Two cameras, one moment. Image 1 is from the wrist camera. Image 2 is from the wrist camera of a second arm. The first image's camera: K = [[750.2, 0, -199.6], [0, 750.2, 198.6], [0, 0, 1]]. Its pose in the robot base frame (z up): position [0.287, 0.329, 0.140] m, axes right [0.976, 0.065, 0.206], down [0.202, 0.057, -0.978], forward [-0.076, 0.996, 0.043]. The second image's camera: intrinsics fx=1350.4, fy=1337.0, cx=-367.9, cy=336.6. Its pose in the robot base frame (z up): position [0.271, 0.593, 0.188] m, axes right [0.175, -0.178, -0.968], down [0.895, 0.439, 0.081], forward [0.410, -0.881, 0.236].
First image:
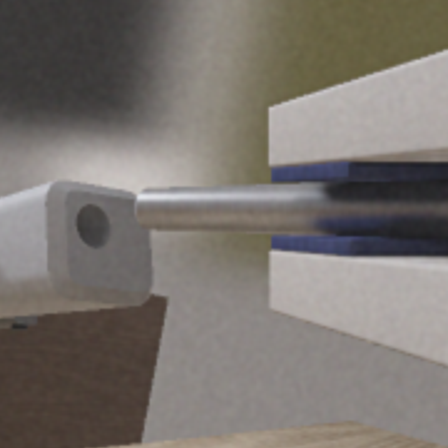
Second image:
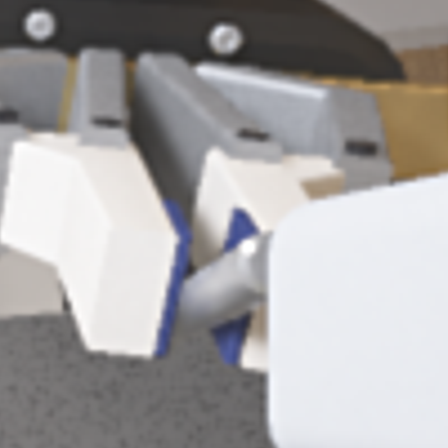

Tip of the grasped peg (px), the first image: [144, 209]
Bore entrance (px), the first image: [93, 226]
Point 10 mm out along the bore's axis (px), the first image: [137, 216]
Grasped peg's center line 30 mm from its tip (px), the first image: [352, 209]
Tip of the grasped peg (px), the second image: [275, 262]
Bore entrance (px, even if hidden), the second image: [351, 297]
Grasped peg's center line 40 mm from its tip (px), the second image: [187, 311]
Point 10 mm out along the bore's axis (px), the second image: [298, 300]
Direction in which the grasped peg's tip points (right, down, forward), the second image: [-0.17, -0.11, -0.98]
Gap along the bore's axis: 15 mm
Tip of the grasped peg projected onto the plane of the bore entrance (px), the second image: [355, 252]
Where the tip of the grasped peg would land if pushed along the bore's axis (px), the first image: [76, 225]
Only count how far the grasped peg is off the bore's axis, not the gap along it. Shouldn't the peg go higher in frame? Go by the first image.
No
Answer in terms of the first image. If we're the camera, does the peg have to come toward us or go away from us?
away from us
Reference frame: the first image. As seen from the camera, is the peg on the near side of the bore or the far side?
near
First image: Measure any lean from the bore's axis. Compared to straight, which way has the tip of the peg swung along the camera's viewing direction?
Toward the camera
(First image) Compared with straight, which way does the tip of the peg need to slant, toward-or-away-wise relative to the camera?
Away from the camera
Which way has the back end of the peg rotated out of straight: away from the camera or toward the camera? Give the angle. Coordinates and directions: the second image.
Away from the camera, 9°
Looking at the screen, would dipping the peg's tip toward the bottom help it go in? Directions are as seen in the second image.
Yes
